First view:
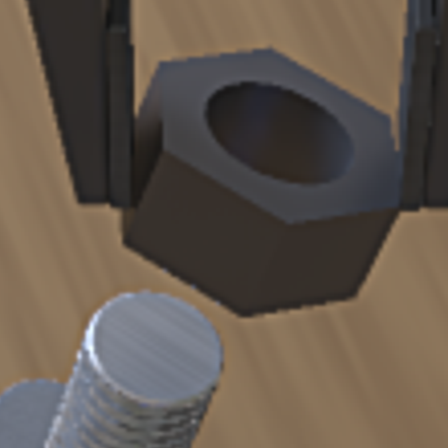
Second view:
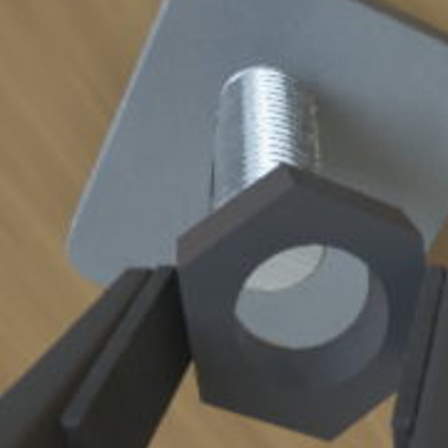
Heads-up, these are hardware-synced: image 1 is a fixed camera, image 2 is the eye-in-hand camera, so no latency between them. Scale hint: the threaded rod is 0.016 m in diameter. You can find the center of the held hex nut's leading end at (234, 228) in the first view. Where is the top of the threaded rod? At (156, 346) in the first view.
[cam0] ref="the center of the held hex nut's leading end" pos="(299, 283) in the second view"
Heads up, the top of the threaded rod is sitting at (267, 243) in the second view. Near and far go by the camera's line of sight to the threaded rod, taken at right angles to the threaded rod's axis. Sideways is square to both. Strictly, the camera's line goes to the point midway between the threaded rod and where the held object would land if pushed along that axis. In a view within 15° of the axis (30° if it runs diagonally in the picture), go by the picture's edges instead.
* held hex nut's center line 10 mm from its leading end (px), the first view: (267, 158)
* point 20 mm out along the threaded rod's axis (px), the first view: (199, 238)
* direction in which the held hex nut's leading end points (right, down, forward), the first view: [-0.21, 0.71, 0.67]
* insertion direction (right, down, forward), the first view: [-0.08, 0.57, 0.82]
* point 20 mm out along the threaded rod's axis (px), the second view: (267, 322)
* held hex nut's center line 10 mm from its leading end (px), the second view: (309, 308)
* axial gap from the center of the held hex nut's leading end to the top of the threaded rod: 1.8 cm
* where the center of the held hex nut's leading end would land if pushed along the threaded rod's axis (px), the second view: (296, 215)
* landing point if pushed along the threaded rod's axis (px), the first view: (195, 324)
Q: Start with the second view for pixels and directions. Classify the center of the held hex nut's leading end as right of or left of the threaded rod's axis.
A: right
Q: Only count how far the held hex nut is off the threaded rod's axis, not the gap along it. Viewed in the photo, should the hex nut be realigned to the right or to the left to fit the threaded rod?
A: Left
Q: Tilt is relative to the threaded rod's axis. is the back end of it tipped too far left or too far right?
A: right
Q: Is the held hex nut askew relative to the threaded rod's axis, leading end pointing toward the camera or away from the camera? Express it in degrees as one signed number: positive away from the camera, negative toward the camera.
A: 13
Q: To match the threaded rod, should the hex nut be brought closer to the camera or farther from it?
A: Farther
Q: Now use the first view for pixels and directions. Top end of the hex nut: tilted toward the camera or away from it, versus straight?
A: Away
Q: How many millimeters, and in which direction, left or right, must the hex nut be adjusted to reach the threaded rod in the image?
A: 3 mm, left
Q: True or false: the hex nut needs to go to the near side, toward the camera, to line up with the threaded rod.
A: True
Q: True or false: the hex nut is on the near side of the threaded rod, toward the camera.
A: False
